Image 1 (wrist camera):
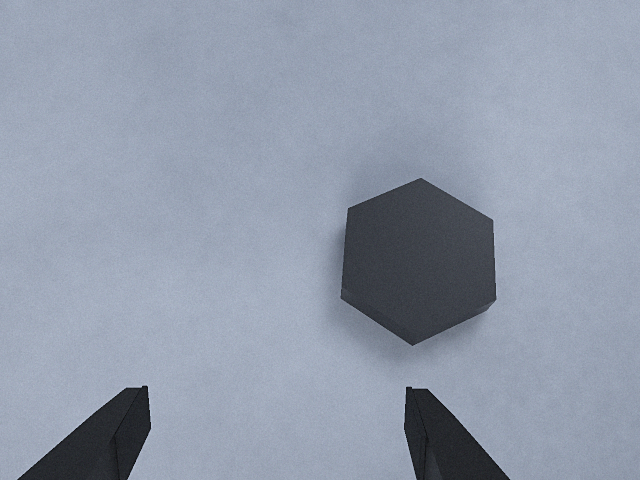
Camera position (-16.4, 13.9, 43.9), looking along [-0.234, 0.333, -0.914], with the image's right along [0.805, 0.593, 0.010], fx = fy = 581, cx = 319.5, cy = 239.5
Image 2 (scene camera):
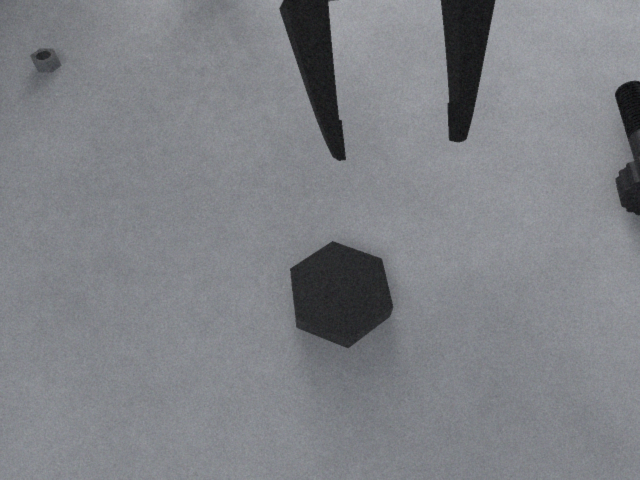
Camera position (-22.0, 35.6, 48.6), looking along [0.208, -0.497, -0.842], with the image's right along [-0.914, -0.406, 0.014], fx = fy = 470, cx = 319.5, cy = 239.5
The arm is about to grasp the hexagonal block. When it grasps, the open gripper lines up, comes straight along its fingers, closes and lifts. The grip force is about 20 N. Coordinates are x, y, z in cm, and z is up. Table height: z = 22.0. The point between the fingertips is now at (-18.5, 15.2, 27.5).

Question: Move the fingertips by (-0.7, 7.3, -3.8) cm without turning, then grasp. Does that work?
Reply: No.

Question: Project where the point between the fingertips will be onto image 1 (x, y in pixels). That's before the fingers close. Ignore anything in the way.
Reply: (388, 249)

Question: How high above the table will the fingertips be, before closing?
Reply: 1.7 cm

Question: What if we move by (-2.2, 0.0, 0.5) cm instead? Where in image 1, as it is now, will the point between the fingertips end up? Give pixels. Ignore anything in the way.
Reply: (214, 356)

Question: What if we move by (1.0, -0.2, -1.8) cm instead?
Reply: (302, 440)

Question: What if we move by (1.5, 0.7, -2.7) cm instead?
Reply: (334, 429)

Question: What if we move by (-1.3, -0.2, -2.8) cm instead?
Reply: (246, 400)

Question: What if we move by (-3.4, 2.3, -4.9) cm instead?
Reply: (252, 319)

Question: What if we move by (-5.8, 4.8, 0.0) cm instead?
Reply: (227, 175)

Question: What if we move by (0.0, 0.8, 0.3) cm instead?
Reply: (295, 380)

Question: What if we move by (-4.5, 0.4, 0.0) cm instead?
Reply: (165, 303)
